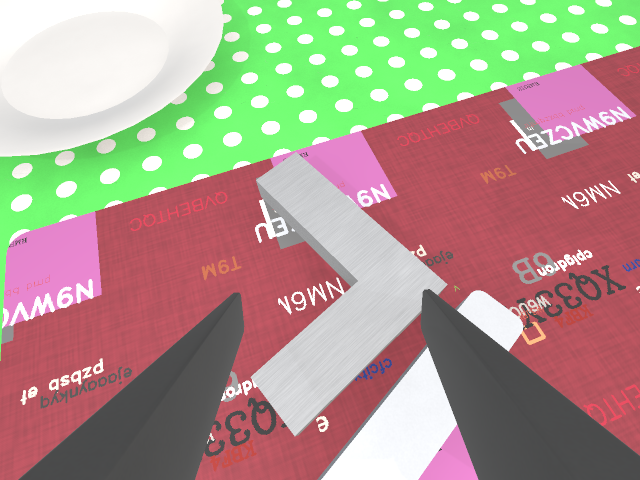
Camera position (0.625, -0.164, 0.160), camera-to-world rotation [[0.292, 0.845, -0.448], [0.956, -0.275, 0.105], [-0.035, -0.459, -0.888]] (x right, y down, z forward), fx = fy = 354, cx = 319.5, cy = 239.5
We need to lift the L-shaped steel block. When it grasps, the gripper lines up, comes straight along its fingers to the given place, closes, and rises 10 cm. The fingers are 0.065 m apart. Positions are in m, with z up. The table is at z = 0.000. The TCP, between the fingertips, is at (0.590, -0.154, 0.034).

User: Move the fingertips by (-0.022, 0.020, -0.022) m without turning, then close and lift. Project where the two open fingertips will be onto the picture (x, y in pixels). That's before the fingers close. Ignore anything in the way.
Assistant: (287, 265) and (430, 262)

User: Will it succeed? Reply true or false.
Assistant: false

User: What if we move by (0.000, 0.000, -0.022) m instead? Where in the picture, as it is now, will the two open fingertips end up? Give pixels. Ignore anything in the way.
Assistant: (254, 325) and (409, 323)
